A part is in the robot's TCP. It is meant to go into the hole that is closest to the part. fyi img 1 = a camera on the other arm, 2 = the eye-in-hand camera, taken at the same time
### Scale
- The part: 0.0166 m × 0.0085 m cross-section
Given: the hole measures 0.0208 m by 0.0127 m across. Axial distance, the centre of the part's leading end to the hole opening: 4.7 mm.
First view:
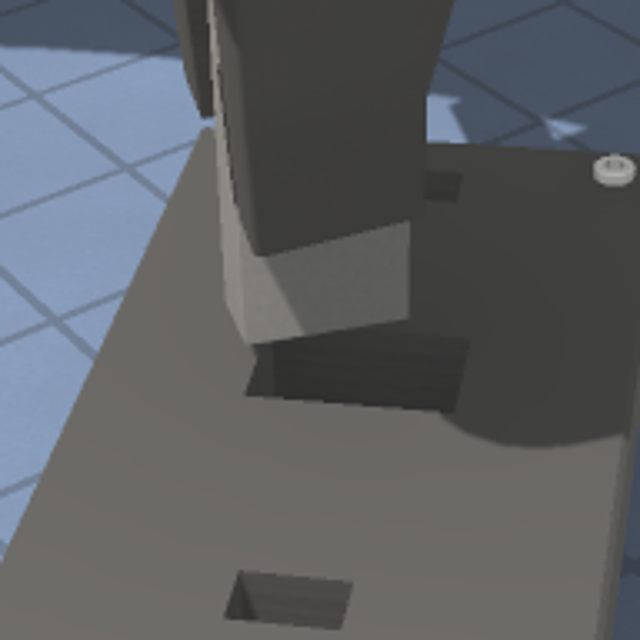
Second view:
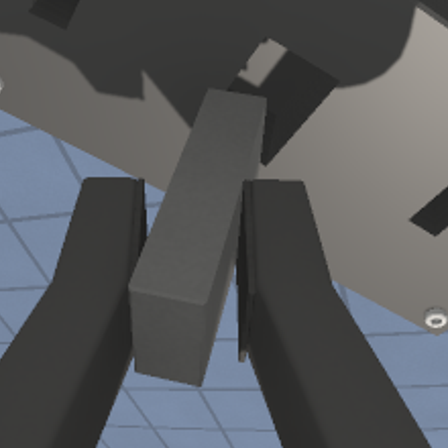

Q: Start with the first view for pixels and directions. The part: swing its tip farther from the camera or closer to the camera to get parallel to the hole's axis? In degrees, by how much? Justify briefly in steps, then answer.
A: Tip at x=316, y=312
10 mm back along its center line: x=314, y=224
If it were straight, that would be at x=312, y=226
The difference has a component of 2.6 px farther from the camera
At about 5.57 px/mm, that's 2.6 / 5.57 = 0.5 mm
Its back end leans asin(0.5 / 10) = 3° that way, so its tip points closer to the camera
Final answer: Farther, 3°

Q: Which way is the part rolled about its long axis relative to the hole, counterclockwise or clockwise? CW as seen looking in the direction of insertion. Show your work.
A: Across its tip, its midline runs from x=235, y=325 to x=396, y=299
Matched to the hole, that would run from x=235, y=305 to x=399, y=319
So it's rolled about 26° counterclockwise
Final answer: Counterclockwise

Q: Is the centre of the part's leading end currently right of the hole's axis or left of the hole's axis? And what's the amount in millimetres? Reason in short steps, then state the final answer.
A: Tip at x=316, y=312, hole at x=359, y=366
Gap along the axis ≈ 4.7 mm
Pushed straight in, it lands at x=318, y=350
Its miss has a component of 40.3 px left
Scale that way ≈ 9.97 px/mm
Offset = 40.3 / 9.97 = 4.0 mm
Final answer: Left, 4.0 mm

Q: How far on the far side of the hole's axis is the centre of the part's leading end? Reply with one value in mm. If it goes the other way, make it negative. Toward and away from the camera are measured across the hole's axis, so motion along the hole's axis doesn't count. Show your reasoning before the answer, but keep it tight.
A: The first view: tip at x=316, y=312, hole at x=359, y=366
The second view: tip at x=234, y=137, hole at x=266, y=105
Let g be the gap along the axis, d the offset away from the first view's camera, and s the offset to the right in the first view
s ≈ -4.0 mm
In the first view it looks 5.5 mm out along the axis: 0.81 g + 0.59 d + 0.01 s = 5.5
In the second view it looks -3.6 mm across the axis (right is positive): -0.98 d + 0.17 s = -3.6
Solving: g = 4.7 mm, d = 3.0 mm
Final answer: 3.0
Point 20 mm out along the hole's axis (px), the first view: x=353, y=193
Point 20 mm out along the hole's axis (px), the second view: x=247, y=196
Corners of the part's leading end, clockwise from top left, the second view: x=208, y=86, x=267, y=96, x=257, y=183, x=205, y=174
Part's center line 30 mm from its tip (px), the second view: x=184, y=288
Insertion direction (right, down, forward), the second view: [0.21, -0.75, 0.63]
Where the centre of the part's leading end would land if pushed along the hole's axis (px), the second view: x=239, y=118

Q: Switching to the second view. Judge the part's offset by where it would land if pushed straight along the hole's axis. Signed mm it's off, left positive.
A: 3.5 mm

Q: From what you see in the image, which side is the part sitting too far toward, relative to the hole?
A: The left
